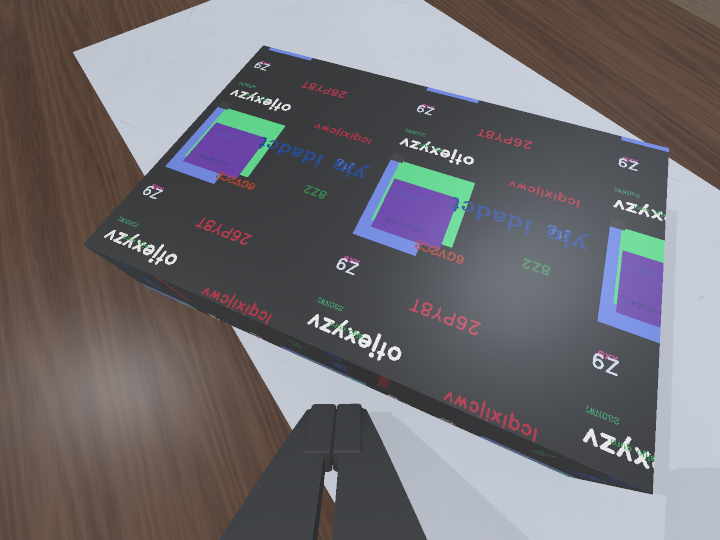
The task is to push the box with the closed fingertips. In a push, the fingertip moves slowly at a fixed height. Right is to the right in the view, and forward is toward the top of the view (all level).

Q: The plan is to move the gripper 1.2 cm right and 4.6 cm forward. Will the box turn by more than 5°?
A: No

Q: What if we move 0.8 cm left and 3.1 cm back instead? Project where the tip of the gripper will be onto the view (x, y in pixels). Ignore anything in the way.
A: [305, 531]

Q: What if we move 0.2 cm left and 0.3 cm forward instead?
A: [331, 401]

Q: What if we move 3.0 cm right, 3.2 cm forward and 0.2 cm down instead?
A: [420, 318]
